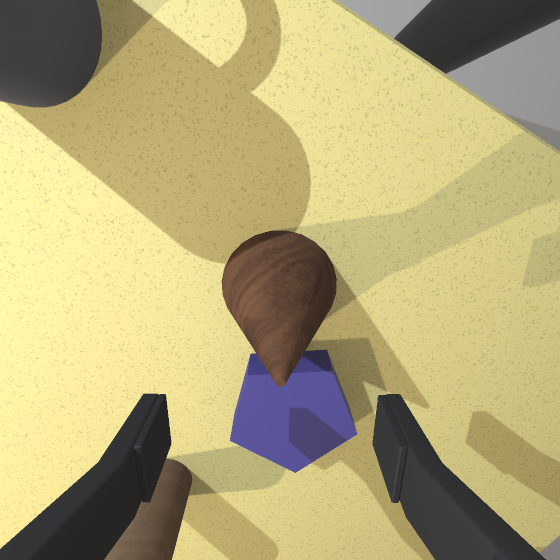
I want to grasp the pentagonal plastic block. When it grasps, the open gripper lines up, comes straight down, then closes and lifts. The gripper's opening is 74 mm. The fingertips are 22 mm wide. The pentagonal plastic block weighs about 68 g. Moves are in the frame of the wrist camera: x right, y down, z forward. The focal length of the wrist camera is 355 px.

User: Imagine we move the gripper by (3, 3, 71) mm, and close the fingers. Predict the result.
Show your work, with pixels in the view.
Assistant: Open fingertips: (215, 374) and (347, 374)
Their height above the table: 12 mm
Way in: clear.
The fingers overlap it by 10 mm from their tips.
Width at the pads: 55 mm
Once gripped, the pads press on it about 20° from head-on.
Weight: about 68 g
Center of mass: (291, 407), 24 mm horizontally from the middle of where it's gripped
The pads can hold that.
Answer: It's held firmly, and lifts cleanly.

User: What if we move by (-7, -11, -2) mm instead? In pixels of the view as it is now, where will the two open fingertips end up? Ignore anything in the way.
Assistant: (148, 390) and (357, 390)

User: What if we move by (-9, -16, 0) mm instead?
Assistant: (143, 373) and (348, 374)

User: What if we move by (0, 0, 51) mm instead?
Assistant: (200, 379) and (347, 380)

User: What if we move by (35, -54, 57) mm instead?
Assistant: (270, 271) and (412, 272)

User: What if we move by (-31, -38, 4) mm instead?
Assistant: (90, 312) and (289, 313)

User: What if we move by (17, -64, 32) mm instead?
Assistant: (229, 248) and (394, 249)
